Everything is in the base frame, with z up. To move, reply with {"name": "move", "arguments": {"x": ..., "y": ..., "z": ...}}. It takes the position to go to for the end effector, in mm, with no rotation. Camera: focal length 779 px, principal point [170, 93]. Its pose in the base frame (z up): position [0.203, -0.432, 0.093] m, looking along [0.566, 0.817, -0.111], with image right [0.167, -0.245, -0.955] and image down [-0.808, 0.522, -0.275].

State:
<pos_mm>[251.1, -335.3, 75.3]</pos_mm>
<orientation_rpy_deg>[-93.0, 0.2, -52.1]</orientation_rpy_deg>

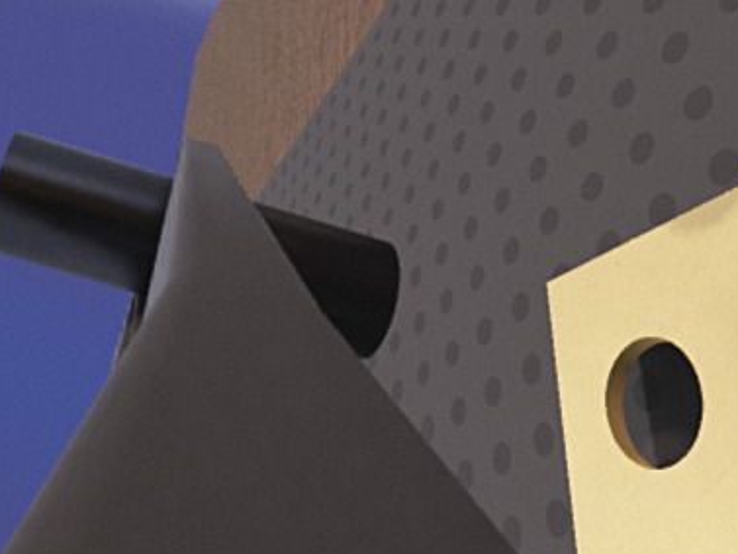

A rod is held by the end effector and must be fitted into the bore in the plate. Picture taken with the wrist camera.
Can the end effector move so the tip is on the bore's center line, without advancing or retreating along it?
{"name": "move", "arguments": {"x": 245.6, "y": -339.3, "z": 75.3}}
